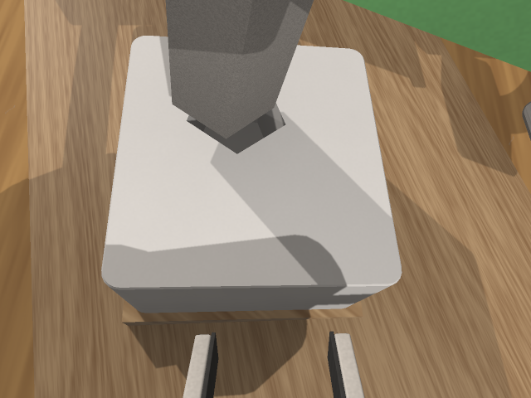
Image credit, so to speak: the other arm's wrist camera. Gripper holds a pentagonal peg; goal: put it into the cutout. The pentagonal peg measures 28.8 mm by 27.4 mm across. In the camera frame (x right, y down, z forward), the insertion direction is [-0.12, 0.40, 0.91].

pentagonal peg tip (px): (223, 91)
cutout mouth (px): (236, 109)
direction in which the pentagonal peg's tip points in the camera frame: [-0.19, 0.34, 0.92]
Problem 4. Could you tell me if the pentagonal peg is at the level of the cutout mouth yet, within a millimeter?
no
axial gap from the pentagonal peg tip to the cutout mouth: 8.1 mm
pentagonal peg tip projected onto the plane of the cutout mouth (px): (223, 109)
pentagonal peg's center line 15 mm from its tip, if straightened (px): (225, 53)
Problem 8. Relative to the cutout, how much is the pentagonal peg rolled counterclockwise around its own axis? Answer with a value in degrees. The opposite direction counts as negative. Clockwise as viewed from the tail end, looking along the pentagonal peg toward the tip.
3
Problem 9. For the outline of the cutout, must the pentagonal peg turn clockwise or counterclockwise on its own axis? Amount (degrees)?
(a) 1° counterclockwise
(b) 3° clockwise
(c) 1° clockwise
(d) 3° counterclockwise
b
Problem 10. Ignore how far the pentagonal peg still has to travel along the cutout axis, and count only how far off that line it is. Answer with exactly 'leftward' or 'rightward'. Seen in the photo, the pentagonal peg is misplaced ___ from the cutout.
leftward
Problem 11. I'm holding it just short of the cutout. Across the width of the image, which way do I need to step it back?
To the right.
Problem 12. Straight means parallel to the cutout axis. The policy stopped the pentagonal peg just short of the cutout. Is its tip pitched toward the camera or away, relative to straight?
Its tip is pitched away from the camera.
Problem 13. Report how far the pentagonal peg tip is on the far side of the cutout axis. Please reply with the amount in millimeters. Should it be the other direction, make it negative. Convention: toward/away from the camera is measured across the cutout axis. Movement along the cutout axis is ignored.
-0.3
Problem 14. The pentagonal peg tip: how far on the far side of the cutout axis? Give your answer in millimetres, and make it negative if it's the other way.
-0.3
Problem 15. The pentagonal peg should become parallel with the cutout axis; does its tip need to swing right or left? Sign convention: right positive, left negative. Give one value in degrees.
4
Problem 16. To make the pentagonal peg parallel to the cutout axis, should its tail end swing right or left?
left
